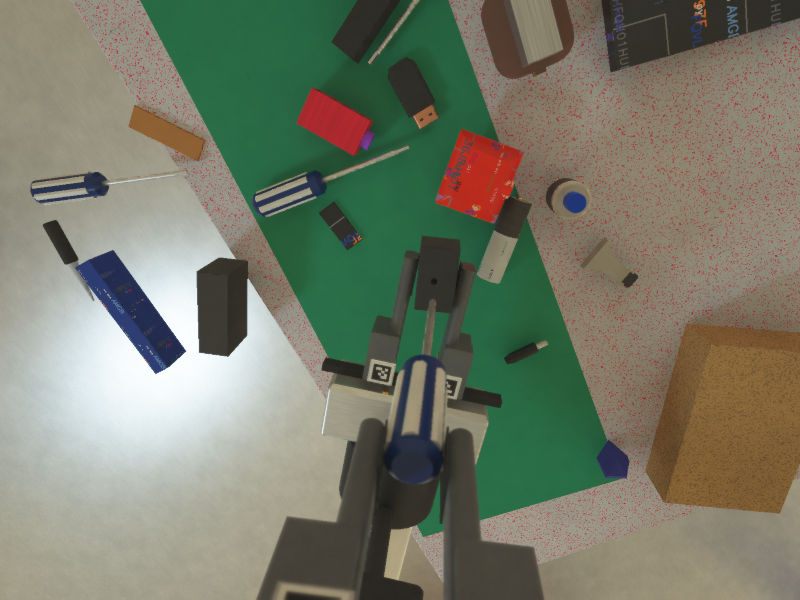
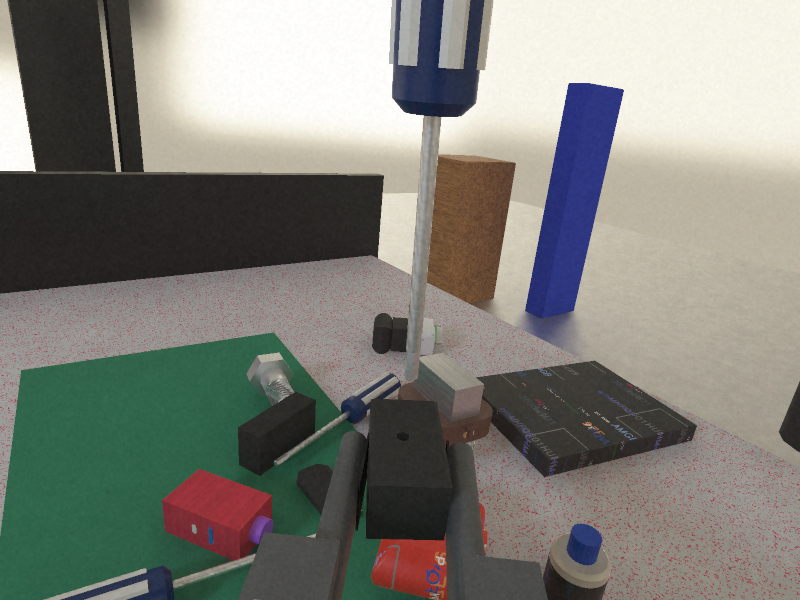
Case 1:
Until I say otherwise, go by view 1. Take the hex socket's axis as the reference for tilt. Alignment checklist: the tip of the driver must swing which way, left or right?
left
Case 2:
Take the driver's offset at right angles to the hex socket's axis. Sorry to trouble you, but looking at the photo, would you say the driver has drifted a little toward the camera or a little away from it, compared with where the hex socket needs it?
away
